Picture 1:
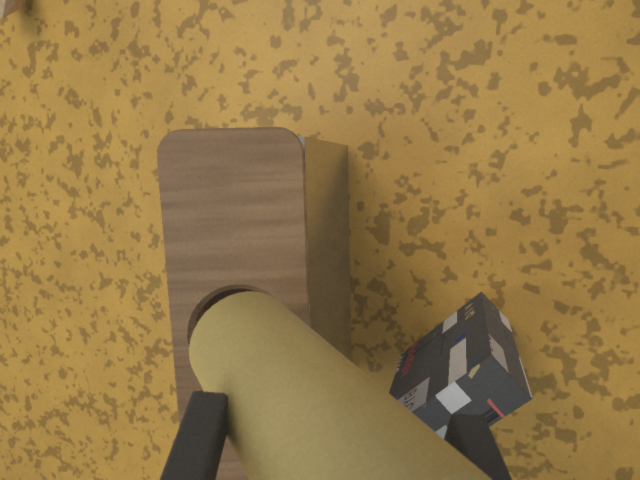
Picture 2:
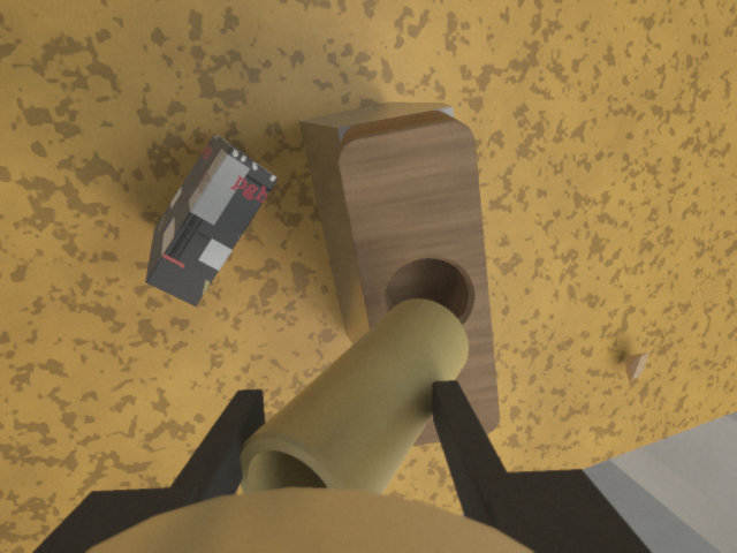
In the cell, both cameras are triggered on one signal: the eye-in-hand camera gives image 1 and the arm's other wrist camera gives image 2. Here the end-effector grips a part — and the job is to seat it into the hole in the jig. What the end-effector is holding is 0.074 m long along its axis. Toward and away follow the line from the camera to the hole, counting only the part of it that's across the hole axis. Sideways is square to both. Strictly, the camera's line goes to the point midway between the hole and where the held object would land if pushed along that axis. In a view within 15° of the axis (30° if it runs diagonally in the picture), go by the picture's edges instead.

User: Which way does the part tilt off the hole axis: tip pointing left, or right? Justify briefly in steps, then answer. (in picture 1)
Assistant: Tip at (243,342)
50 mm back along its center line: (338,460)
If it were straight, that would be at (197,461)
The difference has a component of 135.7 px right
At about 5.85 px/mm, that's 135.7 / 5.85 = 23.2 mm
Its rear end leans asin(23.2 / 50) = 28° that way, so its tip points left
Answer: left
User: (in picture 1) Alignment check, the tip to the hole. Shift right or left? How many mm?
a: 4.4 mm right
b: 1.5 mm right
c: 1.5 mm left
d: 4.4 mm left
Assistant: c
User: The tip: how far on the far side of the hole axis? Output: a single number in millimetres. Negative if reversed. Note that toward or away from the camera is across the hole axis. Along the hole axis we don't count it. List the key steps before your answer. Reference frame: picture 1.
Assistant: Picture 1: tip at (243,342), hole at (240,335)
Picture 2: tip at (424,340), hole at (427,299)
Let g be the gap along the axis, d the offset away from picture 1's camera, and s the offset to the right in picture 1
s ≈ 1.5 mm
In picture 1 it looks 1.3 mm out along the axis: 0.39 g + 0.92 d - 0.01 s = 1.3
In picture 2 it looks 12.5 mm out along the axis: 0.45 g - 0.77 d - 0.46 s = 12.5
Solving: g = 18.4 mm, d = -6.4 mm
Answer: -6.4
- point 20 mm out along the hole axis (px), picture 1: (229,362)
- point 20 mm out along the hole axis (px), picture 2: (435,326)
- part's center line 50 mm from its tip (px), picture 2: (348,429)
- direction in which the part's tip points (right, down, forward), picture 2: [0.46, -0.32, 0.83]
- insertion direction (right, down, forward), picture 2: [-0.02, -0.39, 0.92]
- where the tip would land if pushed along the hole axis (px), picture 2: (418,314)
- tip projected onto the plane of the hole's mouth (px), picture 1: (252,319)
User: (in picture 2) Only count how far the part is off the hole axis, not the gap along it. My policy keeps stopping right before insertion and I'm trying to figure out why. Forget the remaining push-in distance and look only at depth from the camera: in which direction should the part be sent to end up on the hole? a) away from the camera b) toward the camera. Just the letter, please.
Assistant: b
